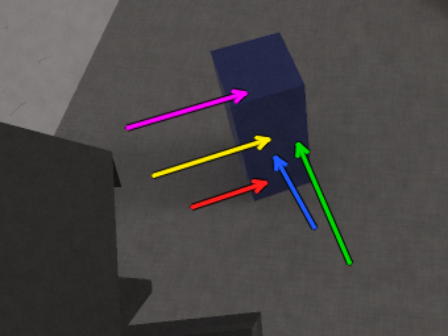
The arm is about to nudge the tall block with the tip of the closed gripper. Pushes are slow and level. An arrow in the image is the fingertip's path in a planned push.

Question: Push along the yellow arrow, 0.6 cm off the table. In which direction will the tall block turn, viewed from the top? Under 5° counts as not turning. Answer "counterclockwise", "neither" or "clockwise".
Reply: clockwise
